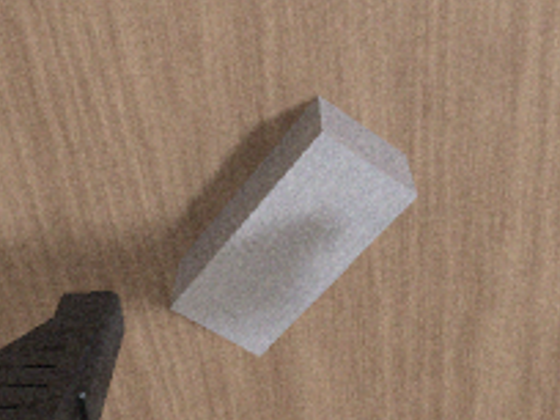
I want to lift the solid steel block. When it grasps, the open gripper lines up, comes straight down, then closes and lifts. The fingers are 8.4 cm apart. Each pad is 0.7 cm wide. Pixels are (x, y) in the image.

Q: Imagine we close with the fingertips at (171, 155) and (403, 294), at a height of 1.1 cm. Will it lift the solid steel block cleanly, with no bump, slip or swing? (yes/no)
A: yes
